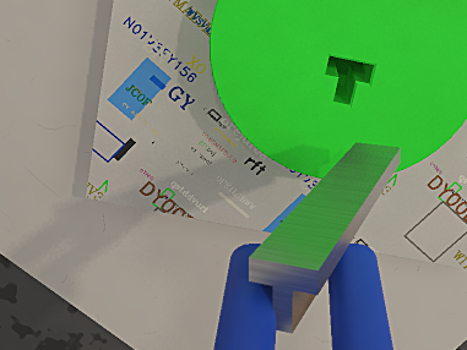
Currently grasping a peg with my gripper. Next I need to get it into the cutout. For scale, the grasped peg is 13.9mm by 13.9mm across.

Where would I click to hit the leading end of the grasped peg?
(377, 166)
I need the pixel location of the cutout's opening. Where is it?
(346, 82)
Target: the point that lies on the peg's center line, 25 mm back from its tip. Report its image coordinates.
(356, 195)
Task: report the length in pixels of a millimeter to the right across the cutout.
2.9
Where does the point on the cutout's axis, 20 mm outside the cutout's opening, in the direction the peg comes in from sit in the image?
(351, 100)
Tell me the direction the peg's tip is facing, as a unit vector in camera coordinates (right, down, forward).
[0.34, -0.16, 0.93]
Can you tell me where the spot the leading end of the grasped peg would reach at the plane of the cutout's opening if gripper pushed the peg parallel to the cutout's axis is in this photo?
(366, 132)
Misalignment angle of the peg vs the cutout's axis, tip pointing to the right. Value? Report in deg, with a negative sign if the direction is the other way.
18
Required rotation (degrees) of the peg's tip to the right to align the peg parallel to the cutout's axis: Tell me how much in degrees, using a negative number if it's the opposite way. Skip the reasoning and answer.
-18
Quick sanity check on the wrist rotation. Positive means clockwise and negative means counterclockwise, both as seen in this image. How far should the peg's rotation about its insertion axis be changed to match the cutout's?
12°
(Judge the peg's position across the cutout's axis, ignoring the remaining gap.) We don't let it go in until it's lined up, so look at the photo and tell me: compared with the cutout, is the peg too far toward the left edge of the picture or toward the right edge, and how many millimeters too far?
Toward the right edge, 1.6 mm
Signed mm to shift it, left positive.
1.6 mm
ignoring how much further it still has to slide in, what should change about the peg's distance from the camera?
make it closer
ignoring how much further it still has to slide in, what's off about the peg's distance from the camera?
it's too far
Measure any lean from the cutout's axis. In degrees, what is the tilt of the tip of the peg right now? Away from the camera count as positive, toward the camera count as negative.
+11°
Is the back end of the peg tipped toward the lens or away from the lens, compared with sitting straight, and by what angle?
Toward the lens, 11°
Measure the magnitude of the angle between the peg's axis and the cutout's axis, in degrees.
21
